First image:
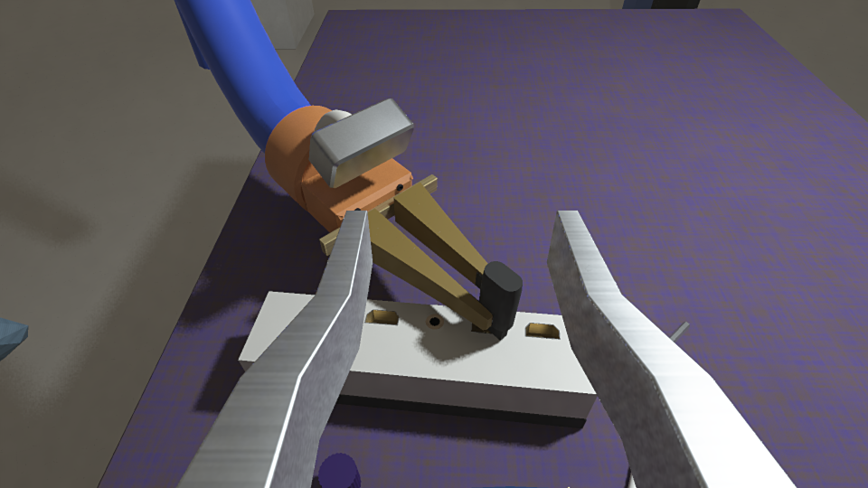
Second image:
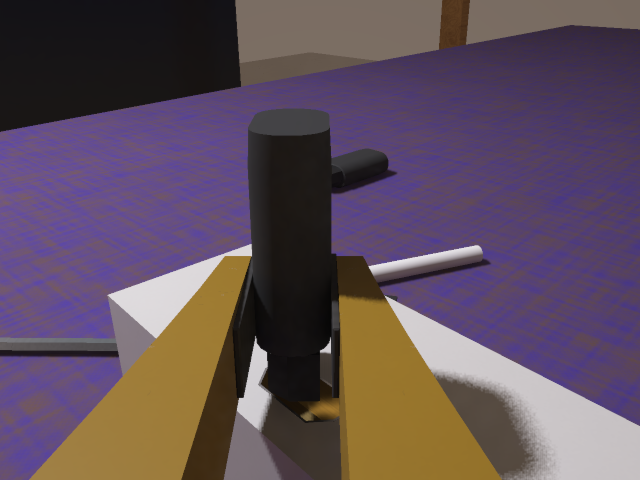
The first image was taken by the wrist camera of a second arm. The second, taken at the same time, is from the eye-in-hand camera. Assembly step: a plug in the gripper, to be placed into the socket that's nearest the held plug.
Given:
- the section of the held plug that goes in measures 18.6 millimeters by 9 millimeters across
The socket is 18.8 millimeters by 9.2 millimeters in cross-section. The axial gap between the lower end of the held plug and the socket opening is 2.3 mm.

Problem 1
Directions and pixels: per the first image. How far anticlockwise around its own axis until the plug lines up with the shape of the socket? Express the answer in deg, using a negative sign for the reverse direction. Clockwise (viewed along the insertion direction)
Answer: 41

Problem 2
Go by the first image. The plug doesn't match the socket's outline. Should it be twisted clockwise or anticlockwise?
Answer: anticlockwise

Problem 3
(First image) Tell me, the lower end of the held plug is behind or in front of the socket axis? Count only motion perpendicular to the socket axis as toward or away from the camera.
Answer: in front

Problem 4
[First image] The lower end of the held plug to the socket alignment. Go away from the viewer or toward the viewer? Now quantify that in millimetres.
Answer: 1 mm away

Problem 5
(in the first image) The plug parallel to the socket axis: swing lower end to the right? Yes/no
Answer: yes

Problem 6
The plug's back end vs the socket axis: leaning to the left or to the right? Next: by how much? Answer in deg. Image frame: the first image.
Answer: 2 degrees right

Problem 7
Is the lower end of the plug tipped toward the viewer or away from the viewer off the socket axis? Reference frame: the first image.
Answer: away

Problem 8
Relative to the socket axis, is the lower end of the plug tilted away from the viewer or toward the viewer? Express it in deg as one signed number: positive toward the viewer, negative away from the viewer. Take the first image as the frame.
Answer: -2
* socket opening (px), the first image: (488, 326)
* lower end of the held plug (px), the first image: (493, 325)
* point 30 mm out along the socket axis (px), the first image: (491, 293)
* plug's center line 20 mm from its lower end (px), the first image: (497, 305)
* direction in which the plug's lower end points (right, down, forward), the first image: [-0.01, 0.67, 0.75]
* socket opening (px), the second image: (302, 390)
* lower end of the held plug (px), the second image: (295, 370)
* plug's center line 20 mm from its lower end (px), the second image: (293, 272)
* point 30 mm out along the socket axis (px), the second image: (297, 241)
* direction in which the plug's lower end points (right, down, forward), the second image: [0.00, 0.92, 0.39]
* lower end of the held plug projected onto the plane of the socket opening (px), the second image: (296, 380)
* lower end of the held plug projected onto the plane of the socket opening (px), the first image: (493, 328)

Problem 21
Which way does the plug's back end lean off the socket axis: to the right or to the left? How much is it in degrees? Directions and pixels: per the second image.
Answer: 1 degree right

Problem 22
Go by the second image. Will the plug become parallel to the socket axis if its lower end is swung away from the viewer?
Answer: yes

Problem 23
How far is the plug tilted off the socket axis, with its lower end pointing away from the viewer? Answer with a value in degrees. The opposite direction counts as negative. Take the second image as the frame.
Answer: -3
